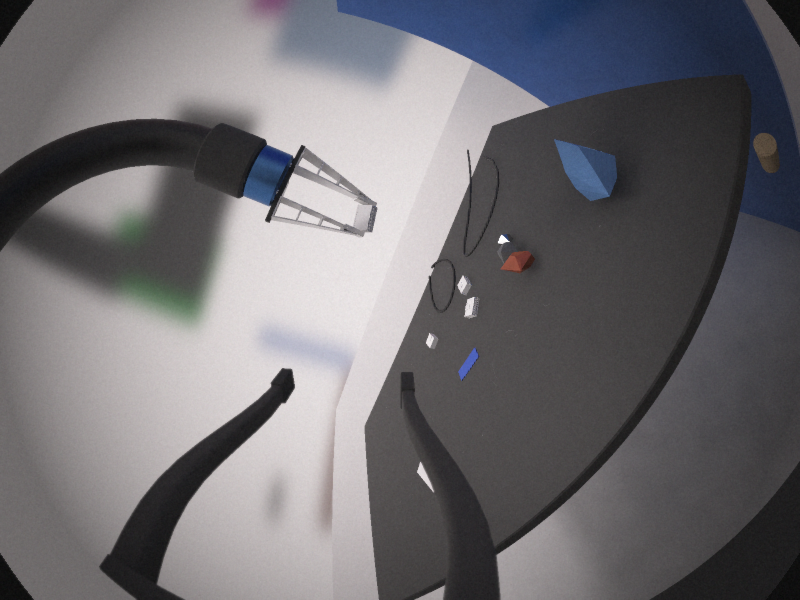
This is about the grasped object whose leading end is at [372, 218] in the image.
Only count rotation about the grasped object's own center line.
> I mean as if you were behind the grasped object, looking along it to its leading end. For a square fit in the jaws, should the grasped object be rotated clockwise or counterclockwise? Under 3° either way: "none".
counterclockwise
